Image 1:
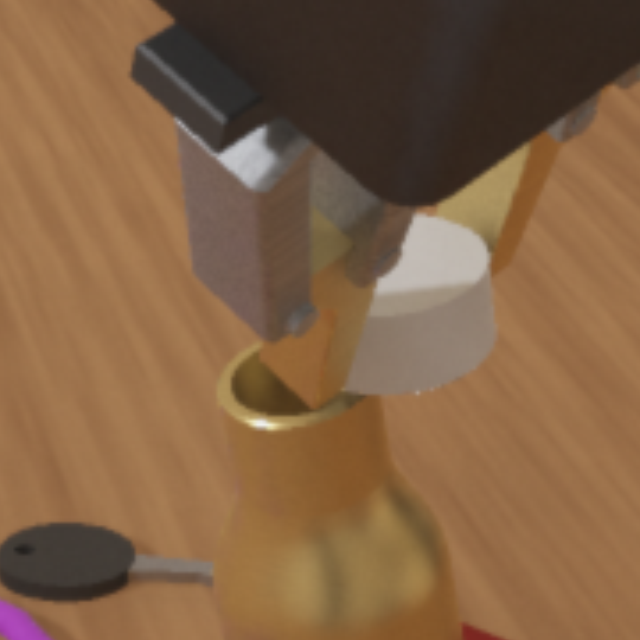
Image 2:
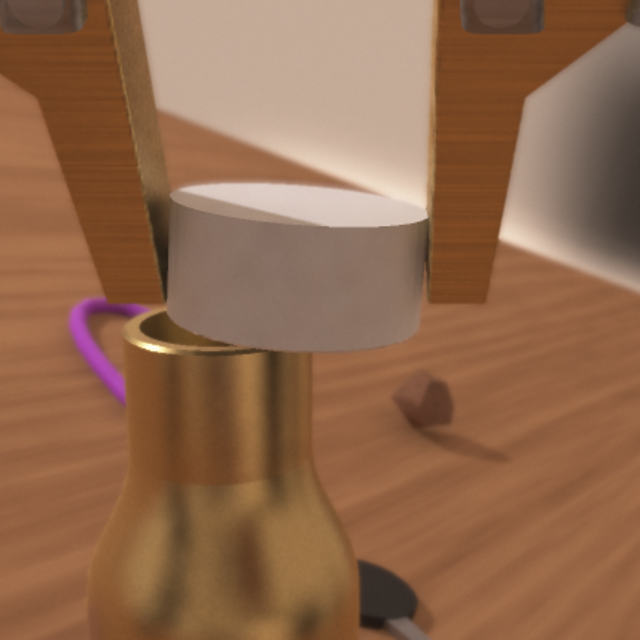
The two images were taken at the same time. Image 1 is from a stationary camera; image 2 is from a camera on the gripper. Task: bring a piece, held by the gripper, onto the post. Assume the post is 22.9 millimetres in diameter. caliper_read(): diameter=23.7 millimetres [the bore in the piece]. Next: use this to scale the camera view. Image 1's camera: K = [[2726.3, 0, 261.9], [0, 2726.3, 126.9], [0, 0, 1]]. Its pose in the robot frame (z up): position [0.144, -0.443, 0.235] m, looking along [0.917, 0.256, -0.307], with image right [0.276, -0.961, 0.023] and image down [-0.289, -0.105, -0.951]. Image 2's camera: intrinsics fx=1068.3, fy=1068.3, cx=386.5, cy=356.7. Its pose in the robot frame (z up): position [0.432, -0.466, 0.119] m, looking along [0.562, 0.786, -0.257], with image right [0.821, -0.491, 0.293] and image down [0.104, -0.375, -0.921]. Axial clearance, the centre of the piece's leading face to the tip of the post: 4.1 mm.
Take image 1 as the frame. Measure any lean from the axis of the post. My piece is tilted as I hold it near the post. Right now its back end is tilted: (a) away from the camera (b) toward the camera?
a
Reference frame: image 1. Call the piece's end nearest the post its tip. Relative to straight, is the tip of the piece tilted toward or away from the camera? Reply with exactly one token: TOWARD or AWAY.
TOWARD
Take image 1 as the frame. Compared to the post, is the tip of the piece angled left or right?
Left.
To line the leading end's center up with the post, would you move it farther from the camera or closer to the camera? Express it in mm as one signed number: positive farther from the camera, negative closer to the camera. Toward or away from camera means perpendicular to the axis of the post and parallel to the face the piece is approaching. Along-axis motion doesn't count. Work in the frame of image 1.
1.9
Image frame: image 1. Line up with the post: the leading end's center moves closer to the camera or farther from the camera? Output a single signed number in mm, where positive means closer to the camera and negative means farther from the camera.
-1.9
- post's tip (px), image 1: [295, 376]
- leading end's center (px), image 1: [397, 342]
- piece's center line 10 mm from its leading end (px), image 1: [390, 280]
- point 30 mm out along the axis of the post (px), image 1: [263, 197]
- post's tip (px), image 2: [218, 324]
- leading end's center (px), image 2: [294, 317]
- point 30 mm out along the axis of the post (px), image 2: [211, 68]
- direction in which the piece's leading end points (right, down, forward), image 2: [-0.08, 0.96, 0.28]
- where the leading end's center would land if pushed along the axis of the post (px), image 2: [294, 352]
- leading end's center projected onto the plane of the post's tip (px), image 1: [401, 366]
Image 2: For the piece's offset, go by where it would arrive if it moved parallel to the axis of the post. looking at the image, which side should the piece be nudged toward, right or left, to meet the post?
left
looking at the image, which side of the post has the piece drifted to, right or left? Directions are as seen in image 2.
right
